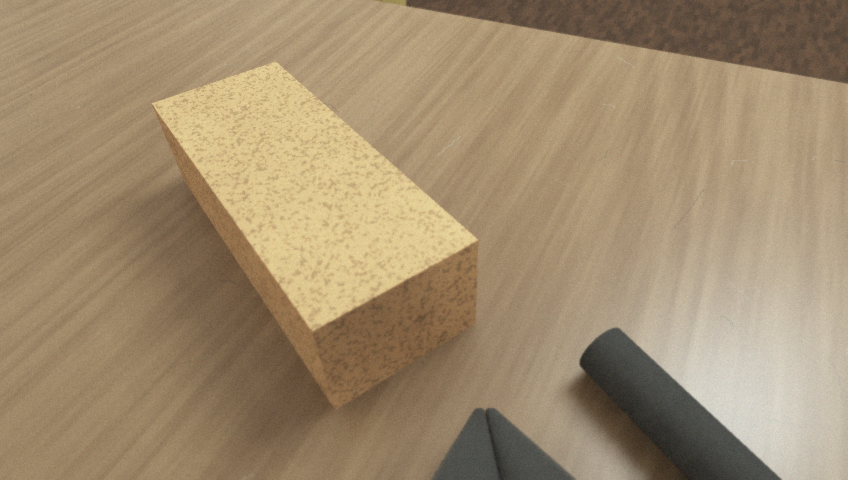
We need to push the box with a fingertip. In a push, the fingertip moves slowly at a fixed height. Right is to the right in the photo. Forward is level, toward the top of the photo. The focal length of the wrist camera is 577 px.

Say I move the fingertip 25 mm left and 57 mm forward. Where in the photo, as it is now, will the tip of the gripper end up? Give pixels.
(397, 277)

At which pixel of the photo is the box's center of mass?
(300, 204)

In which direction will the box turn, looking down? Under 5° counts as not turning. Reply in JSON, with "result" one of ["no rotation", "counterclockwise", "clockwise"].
{"result": "counterclockwise"}
